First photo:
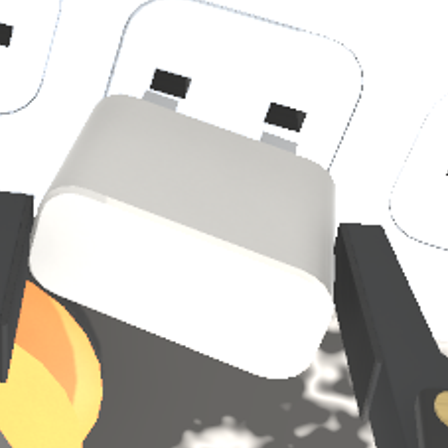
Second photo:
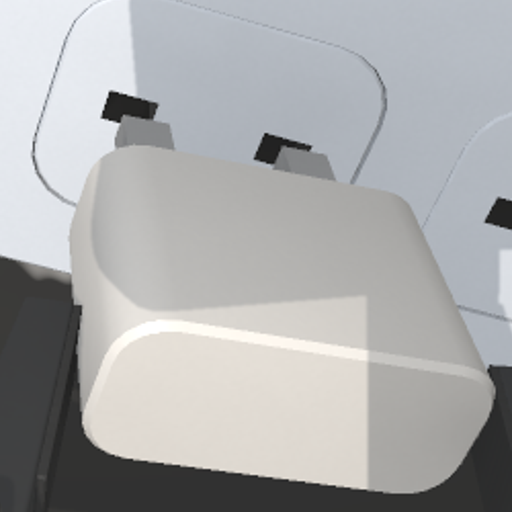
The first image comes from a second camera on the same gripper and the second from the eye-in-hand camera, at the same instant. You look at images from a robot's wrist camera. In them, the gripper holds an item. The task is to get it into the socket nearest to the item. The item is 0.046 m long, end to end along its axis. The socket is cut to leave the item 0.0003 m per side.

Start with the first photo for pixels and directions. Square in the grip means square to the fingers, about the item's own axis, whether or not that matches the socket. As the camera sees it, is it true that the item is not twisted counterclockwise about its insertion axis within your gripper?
Yes
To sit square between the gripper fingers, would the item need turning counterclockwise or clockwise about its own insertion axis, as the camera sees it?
Counterclockwise
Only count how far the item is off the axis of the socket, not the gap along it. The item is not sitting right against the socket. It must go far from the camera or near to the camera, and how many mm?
Near to the camera, by 2 mm.
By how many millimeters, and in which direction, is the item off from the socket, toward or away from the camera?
2 mm away from the camera
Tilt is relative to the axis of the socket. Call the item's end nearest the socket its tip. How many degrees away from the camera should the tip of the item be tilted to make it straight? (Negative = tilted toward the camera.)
-2°
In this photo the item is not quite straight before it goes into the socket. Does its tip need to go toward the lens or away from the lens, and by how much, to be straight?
Toward the lens, 2°
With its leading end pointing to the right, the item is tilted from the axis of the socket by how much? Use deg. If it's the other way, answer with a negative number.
+7
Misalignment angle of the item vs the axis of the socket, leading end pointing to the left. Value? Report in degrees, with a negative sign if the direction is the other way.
-7
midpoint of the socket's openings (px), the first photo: [227, 100]
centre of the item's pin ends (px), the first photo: [217, 123]
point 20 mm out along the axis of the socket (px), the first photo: [227, 159]
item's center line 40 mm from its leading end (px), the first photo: [179, 257]
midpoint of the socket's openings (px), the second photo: [206, 131]
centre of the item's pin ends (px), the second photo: [221, 145]
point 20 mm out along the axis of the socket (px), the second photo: [211, 220]
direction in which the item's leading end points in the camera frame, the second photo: [-0.09, -0.50, 0.86]
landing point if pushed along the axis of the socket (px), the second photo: [219, 121]
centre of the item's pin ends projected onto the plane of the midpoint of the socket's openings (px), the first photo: [218, 108]
